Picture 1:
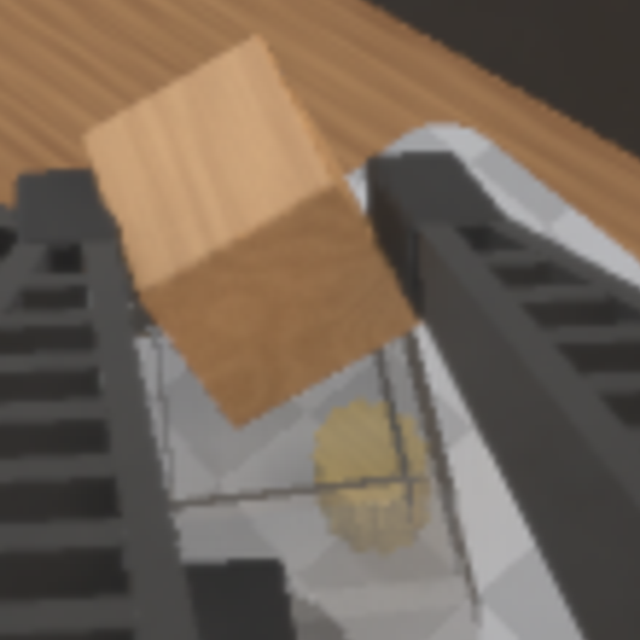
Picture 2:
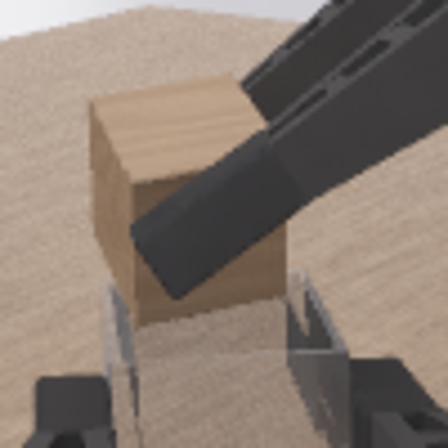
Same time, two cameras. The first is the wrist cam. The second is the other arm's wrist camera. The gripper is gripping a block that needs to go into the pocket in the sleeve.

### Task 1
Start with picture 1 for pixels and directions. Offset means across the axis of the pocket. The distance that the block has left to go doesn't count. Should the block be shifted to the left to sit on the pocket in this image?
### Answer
Yes

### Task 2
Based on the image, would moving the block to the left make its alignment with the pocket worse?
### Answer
No

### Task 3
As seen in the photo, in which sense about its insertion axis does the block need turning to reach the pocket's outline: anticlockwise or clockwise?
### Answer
clockwise

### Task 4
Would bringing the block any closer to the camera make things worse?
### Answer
No

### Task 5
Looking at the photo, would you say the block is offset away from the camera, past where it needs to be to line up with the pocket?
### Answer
Yes

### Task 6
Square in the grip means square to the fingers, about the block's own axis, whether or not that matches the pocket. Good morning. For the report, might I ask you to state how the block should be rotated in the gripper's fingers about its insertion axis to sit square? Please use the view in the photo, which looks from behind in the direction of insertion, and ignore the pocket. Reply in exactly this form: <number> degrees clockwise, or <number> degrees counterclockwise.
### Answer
12.1 degrees clockwise

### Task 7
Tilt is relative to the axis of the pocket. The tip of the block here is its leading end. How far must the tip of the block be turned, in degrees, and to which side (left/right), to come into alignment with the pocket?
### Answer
18.6 degrees, left

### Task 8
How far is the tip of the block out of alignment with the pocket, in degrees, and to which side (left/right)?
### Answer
18.6 degrees, right
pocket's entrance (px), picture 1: [271, 363]
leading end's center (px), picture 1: [291, 294]
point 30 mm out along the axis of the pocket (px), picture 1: [245, 148]
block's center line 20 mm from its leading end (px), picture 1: [206, 165]
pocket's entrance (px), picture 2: [215, 313]
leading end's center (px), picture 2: [186, 265]
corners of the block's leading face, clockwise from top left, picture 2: [93, 235], [230, 207], [286, 297], [136, 330]
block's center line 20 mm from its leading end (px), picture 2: [184, 132]
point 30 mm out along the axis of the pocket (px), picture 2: [207, 78]
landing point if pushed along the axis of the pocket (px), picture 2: [187, 306]
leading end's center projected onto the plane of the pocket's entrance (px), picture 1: [295, 329]
